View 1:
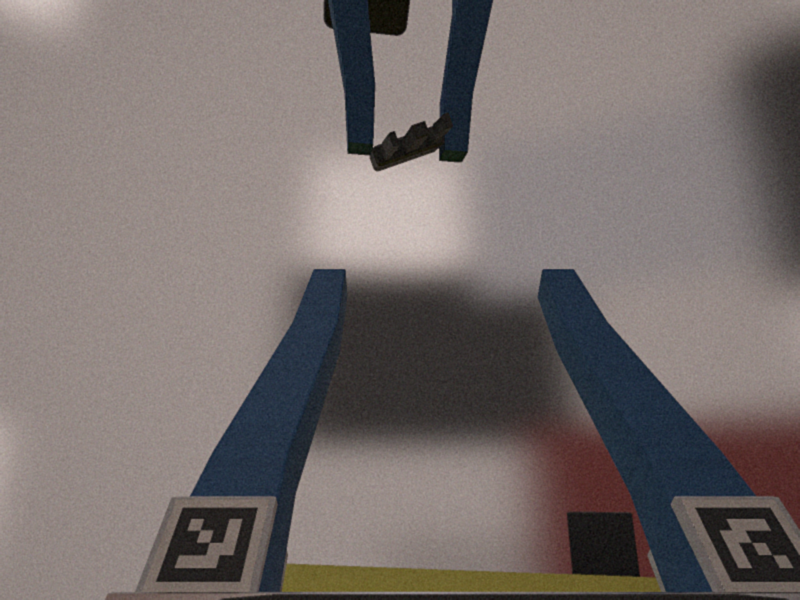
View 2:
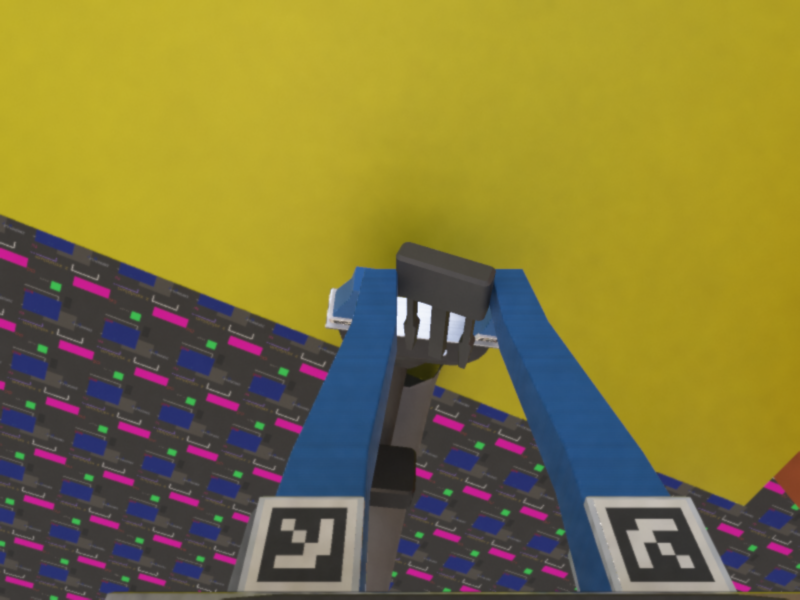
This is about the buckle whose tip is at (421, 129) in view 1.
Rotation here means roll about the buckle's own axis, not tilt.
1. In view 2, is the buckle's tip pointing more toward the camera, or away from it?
away
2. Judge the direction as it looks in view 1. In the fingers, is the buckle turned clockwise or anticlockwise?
anticlockwise
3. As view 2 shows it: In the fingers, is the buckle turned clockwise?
yes
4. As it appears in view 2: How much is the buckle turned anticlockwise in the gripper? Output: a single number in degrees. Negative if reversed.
-23
